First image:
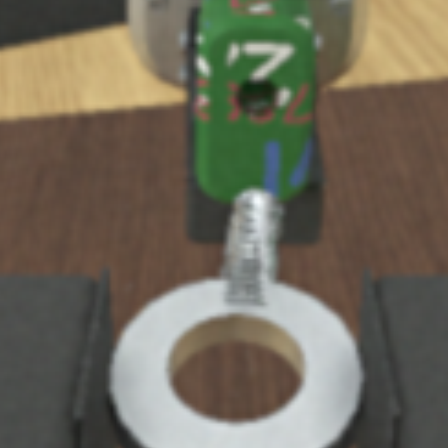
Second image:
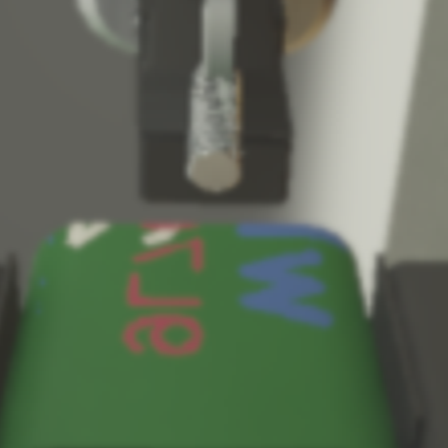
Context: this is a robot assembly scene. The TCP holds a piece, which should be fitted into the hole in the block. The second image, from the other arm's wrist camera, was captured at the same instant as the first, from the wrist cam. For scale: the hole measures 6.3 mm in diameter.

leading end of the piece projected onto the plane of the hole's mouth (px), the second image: (217, 282)
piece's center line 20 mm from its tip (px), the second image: (216, 66)
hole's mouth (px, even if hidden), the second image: (161, 283)
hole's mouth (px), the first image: (258, 97)
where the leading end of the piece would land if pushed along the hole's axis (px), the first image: (254, 131)
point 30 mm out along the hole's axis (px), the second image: (169, 113)
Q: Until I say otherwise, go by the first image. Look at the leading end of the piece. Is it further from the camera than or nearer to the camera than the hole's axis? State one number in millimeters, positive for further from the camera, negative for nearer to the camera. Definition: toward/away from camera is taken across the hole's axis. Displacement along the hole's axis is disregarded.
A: 5.4
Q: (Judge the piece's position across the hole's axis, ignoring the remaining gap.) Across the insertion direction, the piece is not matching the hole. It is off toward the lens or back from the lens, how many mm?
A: Back from the lens, 5.4 mm.
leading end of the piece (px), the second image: (214, 172)
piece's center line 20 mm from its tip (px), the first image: (241, 334)
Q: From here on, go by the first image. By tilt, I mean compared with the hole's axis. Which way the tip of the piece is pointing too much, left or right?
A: It points too much to the right.
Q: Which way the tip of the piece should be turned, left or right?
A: It should be turned to the left.
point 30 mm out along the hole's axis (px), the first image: (264, 238)
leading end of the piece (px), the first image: (257, 209)
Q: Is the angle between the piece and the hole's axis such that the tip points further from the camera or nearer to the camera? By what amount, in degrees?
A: 1 degree nearer
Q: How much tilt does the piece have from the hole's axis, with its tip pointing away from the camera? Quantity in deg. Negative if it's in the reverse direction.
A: -1
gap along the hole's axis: 17.6 mm
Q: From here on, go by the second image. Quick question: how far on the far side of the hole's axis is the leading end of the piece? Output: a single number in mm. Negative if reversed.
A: -0.3
